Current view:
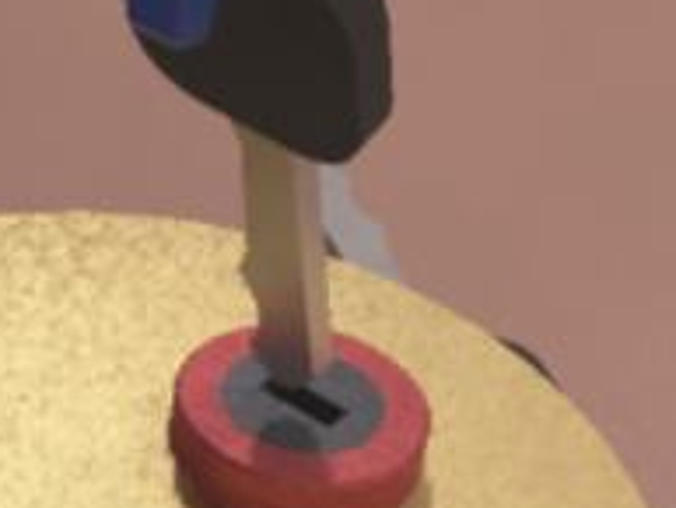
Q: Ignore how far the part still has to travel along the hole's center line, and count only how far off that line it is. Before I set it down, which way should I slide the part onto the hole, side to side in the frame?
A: Right
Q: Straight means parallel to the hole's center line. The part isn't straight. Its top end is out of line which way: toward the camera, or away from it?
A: toward
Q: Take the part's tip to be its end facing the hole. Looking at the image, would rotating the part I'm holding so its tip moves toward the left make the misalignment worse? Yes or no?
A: No
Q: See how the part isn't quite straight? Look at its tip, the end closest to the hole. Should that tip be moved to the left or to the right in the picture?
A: Left
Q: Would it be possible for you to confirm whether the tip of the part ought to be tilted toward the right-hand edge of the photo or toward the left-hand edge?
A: It ought to be tilted toward the left-hand edge.
